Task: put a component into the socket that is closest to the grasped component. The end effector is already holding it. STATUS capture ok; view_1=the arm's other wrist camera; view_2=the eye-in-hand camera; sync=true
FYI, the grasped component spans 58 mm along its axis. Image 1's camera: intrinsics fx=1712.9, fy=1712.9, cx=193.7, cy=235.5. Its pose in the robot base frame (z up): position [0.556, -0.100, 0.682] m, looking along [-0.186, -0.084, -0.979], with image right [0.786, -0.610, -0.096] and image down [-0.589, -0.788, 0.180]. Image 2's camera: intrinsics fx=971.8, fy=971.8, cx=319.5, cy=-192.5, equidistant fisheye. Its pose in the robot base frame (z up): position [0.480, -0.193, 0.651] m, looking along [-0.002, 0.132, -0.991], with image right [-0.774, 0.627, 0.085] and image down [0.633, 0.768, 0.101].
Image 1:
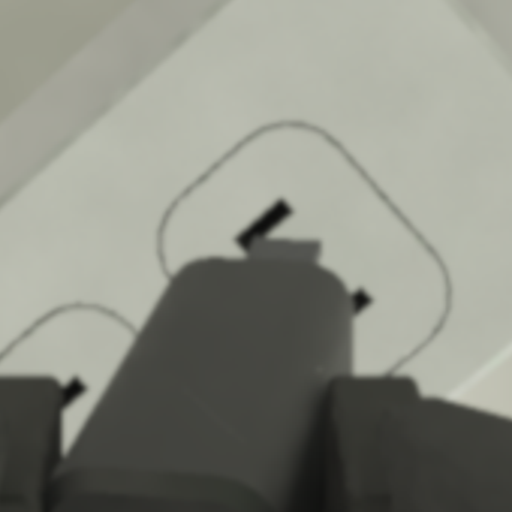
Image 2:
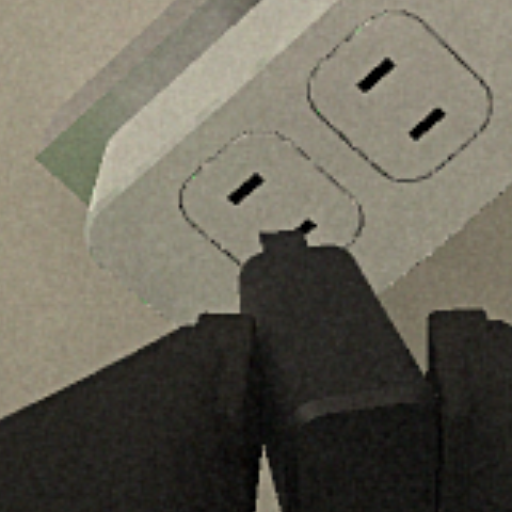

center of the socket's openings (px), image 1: (303, 270)
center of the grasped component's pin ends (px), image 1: (289, 307)
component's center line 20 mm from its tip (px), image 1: (254, 394)
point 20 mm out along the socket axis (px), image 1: (296, 312)
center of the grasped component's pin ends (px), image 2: (281, 272)
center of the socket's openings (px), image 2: (272, 212)
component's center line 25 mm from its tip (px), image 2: (310, 346)
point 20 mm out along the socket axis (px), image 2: (277, 275)
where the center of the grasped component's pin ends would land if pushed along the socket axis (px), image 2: (276, 212)
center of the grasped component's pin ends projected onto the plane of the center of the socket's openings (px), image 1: (296, 268)
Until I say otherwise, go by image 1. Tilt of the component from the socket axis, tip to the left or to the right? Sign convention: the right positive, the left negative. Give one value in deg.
+6.0
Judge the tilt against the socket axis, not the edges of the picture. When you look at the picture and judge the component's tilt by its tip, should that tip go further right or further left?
The tip should go further left.
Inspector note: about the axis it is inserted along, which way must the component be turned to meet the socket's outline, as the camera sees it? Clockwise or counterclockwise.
counterclockwise
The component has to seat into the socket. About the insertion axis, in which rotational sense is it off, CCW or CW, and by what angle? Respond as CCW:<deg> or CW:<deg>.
CW:42.3
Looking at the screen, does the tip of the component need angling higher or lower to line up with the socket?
Lower
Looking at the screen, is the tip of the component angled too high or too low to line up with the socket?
Too high
